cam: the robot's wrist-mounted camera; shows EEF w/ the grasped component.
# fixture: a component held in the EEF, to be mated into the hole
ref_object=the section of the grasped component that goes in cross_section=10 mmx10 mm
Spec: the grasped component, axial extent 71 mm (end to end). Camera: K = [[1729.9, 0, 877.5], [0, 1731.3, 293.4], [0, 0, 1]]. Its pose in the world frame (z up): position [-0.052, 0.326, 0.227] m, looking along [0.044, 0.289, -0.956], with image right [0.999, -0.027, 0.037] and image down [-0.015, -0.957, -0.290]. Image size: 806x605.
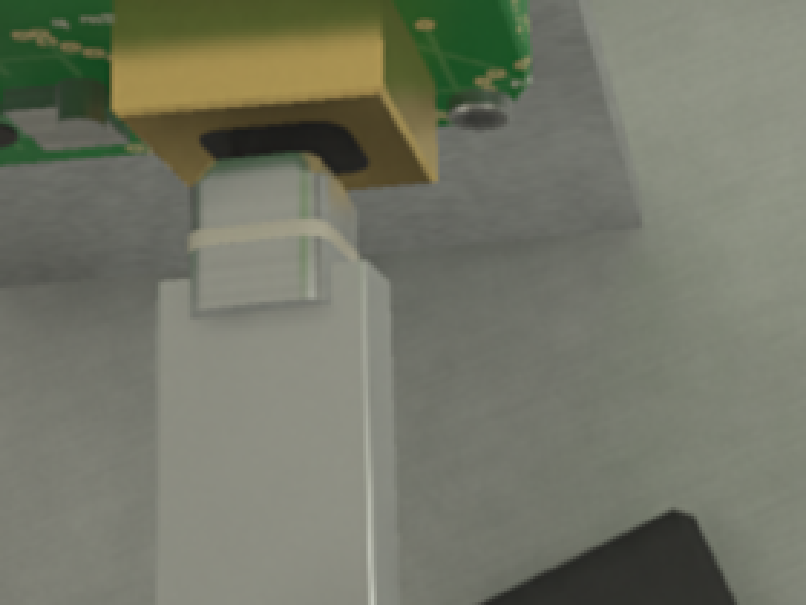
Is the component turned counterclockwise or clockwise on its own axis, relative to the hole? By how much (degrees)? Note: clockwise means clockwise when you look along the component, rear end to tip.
Counterclockwise, 3 degrees

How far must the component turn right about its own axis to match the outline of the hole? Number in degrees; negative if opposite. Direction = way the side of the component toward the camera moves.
3

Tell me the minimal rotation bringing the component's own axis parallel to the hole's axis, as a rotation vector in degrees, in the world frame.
[0, 0, 0]

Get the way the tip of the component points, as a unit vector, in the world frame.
[-0.08, 1.00, 0.00]

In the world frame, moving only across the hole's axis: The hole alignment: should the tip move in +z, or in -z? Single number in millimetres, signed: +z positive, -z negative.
-6.6

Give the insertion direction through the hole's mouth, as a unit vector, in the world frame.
[-0.08, 1.00, 0.00]

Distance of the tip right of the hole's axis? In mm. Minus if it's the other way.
-0.9

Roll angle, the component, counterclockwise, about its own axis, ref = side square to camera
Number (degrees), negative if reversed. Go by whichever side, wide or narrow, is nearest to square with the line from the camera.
19

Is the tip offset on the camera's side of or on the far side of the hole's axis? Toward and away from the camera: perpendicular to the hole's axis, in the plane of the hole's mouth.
Camera's side

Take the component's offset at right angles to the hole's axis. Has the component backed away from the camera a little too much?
No
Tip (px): (274, 176)
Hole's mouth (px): (287, 152)
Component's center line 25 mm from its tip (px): (279, 505)
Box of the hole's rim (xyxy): [188, 117, 377, 184]
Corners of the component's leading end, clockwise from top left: (200, 162), (311, 150), (345, 188), (240, 200)
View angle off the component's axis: 69 degrees
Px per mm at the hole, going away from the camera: 4.8
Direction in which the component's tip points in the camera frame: [-0.11, -0.95, 0.28]
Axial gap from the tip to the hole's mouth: 4.6 mm
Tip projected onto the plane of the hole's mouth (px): (274, 119)
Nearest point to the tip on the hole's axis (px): (287, 206)
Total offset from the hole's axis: 6.6 mm
